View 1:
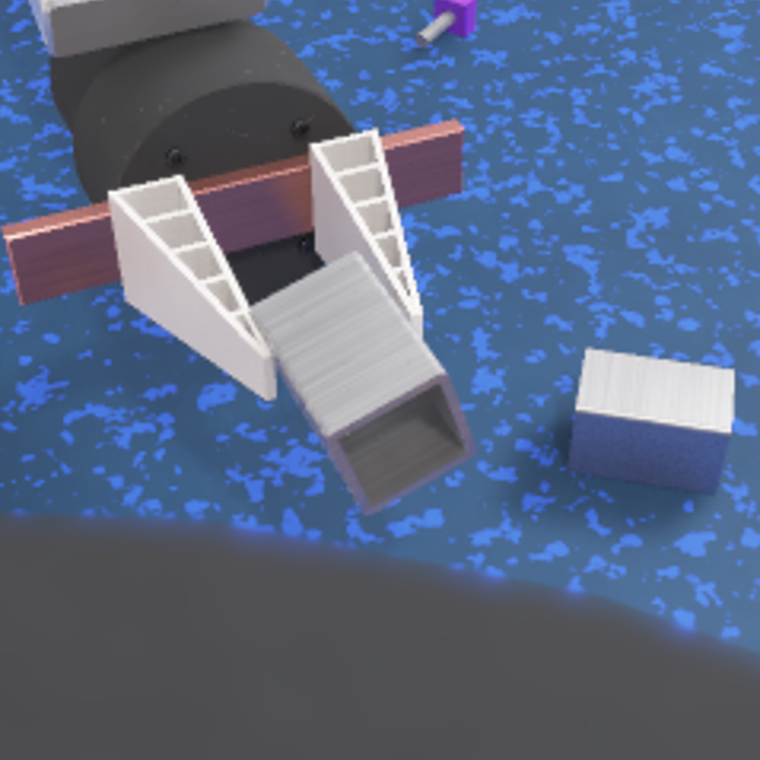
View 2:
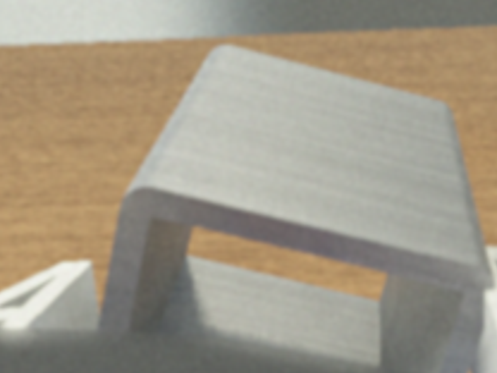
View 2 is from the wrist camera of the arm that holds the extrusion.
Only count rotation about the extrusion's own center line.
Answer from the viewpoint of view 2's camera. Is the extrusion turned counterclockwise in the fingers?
no

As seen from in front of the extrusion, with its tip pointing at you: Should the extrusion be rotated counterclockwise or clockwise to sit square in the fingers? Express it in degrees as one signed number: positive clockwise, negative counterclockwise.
17

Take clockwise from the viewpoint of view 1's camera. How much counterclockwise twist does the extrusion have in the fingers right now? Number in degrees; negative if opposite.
17

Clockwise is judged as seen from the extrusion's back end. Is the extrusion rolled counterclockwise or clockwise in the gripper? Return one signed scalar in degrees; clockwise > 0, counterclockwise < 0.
17
